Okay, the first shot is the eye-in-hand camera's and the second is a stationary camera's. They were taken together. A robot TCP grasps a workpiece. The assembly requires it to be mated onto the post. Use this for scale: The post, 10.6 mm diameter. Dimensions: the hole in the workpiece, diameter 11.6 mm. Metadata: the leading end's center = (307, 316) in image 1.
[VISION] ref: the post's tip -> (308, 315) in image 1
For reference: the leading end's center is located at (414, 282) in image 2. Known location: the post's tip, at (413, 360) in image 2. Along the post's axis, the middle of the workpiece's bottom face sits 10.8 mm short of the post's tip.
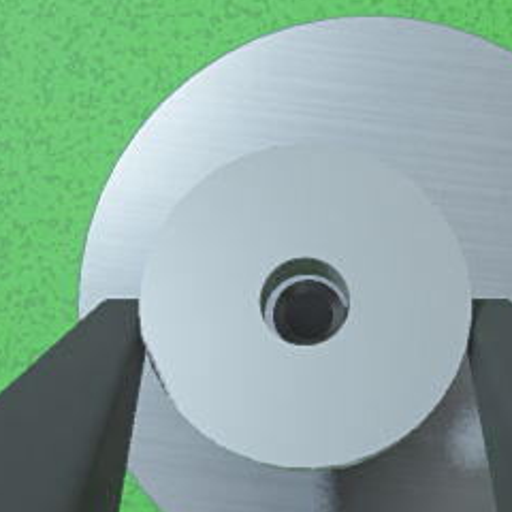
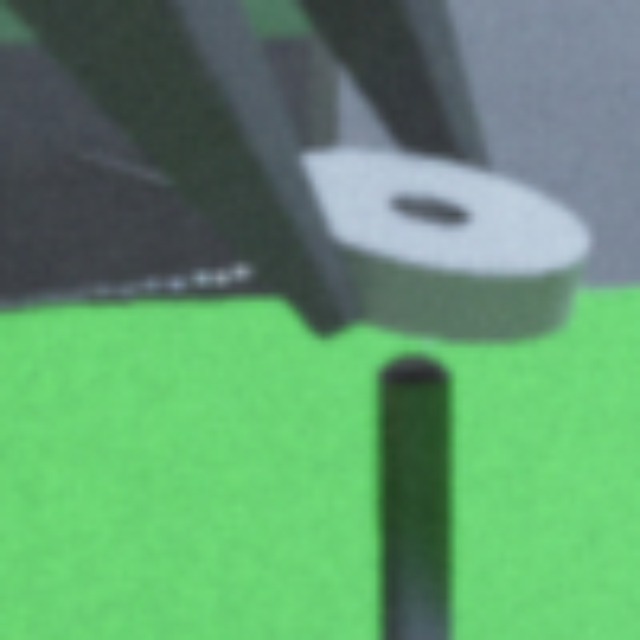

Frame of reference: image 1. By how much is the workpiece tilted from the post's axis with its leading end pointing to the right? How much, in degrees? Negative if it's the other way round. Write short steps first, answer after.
Leading end at (307, 316)
10 mm back along its center line: (304, 301)
If it were straight, that would be at (307, 317)
The difference has a component of 2.4 px to the left
At about 7.84 px/mm, that's 2.4 / 7.84 = 0.3 mm
Its tail end leans asin(0.3 / 10) = 2° that way, so its leading end points to the right
=> +2
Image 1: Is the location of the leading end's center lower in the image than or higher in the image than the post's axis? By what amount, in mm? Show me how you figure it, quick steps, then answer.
Leading end at (307, 316), post at (308, 315)
Gap along the axis ≈ 10.8 mm
Pushed straight on, it lands at (307, 314)
Its miss has a component of 0.7 px toward the top of the picture
Scale that way ≈ 6.83 px/mm
Offset = 0.7 / 6.83 = 0.1 mm
=> 0.1 mm higher
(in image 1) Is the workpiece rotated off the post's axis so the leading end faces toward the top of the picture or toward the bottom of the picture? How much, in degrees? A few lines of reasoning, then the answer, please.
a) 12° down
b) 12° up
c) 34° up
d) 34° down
Leading end at (307, 316)
10 mm back along its center line: (304, 301)
If it were straight, that would be at (307, 317)
The difference has a component of 15.7 px toward the top of the picture
At about 7.79 px/mm, that's 15.7 / 7.79 = 2.0 mm
Its tail end leans asin(2.0 / 10) = 12° that way, so its leading end points toward the bottom of the picture
=> a
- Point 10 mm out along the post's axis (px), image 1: (309, 316)
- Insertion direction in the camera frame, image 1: [-0.06, 0.18, 0.98]
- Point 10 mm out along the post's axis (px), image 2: (413, 288)
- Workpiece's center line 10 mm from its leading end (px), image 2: (429, 212)
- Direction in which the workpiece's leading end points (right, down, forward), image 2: [-0.22, 0.92, 0.34]
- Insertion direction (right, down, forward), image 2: [-0.02, 0.95, 0.31]
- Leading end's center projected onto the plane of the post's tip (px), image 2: (415, 359)
